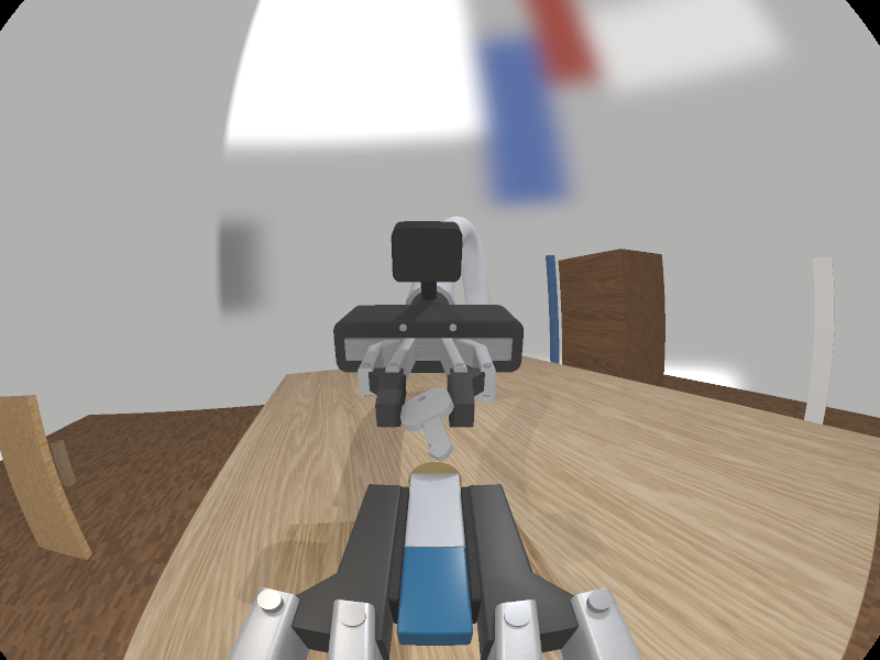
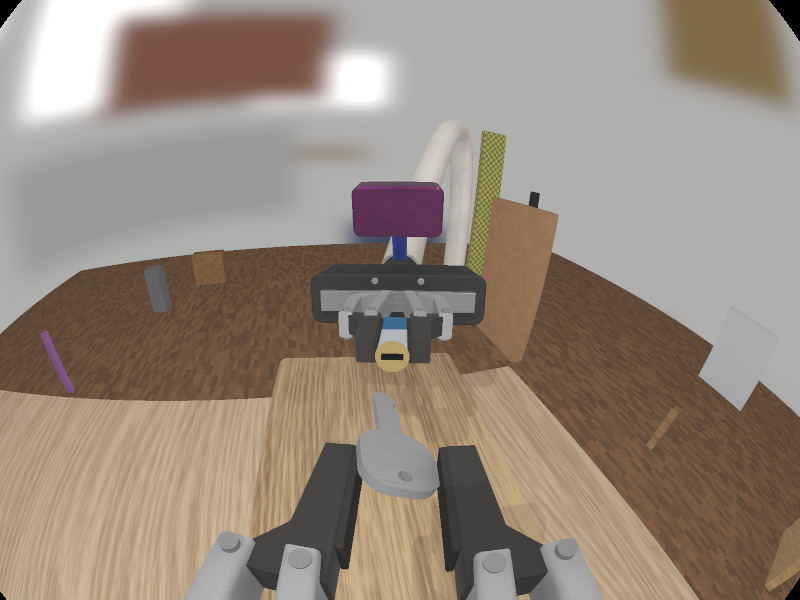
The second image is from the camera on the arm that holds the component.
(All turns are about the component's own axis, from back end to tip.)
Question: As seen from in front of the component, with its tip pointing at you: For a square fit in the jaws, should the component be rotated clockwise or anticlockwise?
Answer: Clockwise
